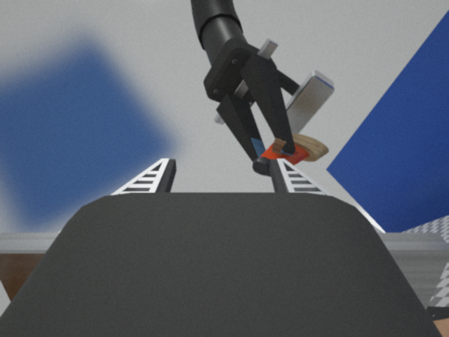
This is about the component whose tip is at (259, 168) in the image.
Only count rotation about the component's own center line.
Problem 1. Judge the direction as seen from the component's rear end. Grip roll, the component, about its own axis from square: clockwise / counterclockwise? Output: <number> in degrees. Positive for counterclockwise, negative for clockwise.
-24
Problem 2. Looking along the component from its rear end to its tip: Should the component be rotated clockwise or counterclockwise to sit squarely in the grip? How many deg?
24° counterclockwise
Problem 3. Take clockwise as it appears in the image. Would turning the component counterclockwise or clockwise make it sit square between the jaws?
clockwise
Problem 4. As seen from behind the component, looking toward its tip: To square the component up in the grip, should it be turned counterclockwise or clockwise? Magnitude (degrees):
24° counterclockwise
